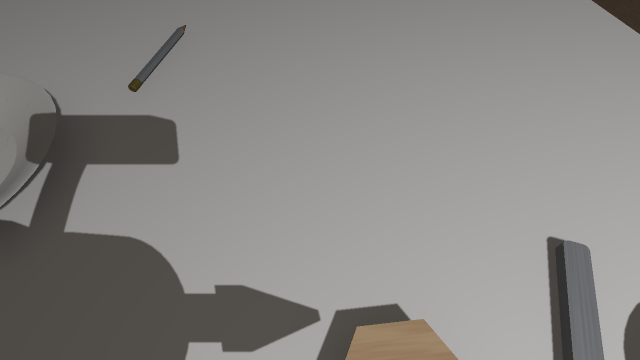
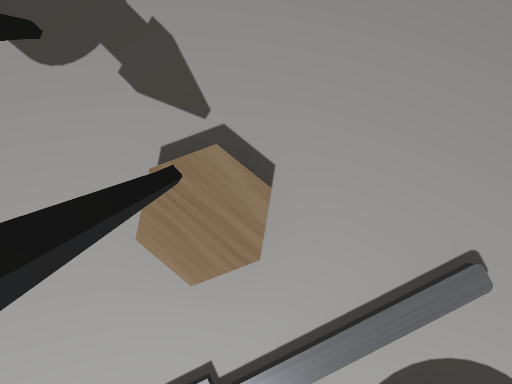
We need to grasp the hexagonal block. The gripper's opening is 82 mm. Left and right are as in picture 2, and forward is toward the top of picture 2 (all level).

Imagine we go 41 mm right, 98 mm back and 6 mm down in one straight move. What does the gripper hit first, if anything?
Nothing
